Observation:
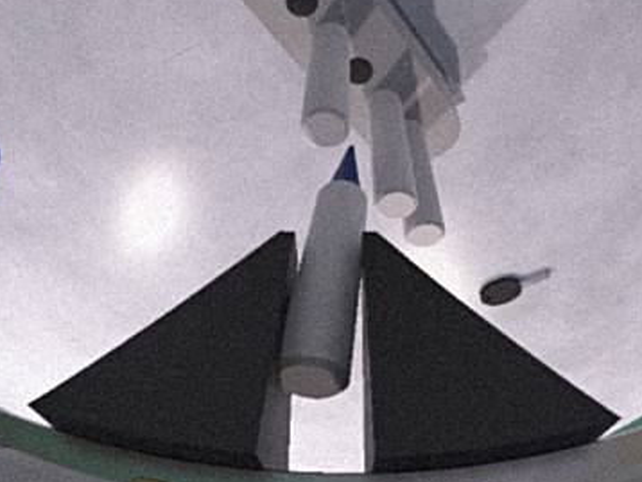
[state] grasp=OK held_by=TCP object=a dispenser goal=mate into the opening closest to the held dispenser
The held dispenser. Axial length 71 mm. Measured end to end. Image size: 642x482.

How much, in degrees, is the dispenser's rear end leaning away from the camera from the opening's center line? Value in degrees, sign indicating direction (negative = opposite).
-9.2

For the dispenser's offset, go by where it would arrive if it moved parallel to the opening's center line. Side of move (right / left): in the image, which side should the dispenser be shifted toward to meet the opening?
Right

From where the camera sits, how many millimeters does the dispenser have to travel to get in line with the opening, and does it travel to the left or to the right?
3 mm, to the right

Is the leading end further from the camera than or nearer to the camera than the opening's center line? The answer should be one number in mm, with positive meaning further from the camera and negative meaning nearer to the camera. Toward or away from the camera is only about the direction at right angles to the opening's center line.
5

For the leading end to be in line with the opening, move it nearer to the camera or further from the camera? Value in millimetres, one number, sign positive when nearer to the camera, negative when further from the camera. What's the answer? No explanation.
5

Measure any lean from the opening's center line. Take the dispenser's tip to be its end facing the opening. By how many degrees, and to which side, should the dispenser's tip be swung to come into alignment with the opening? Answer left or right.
4.8 degrees, left

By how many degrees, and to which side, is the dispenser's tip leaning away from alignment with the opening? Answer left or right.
4.8 degrees, right

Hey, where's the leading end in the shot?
(351,147)

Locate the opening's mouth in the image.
(358,71)

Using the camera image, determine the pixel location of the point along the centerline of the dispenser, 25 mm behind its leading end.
(342,202)

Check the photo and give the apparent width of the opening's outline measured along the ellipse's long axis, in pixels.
31

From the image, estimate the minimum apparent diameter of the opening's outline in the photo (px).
27

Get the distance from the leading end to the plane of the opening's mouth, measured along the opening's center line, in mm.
32

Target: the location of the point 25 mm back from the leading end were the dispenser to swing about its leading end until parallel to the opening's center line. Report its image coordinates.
(352,216)

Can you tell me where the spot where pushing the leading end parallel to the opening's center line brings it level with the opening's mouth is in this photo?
(350,85)
